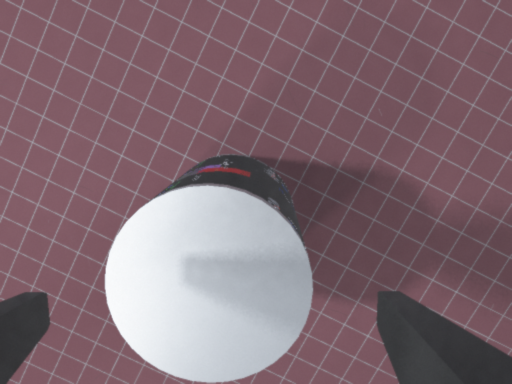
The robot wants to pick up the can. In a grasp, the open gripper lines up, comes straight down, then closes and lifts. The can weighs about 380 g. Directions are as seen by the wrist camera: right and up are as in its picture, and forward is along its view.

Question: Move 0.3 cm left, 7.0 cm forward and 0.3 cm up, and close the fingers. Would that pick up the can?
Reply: Yes

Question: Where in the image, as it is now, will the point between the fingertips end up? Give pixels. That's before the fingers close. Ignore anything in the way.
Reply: (221, 256)

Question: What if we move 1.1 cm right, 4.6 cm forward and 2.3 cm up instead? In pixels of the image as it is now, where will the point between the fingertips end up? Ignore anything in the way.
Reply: (253, 211)

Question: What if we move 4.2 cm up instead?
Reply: (211, 143)

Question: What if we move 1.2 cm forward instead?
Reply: (214, 296)

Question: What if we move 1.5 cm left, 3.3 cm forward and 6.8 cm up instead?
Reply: (175, 77)

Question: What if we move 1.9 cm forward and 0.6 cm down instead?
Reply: (217, 313)

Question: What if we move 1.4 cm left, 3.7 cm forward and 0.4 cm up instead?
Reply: (180, 266)

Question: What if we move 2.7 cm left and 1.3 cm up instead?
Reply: (108, 256)

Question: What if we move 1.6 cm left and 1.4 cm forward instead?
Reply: (159, 295)
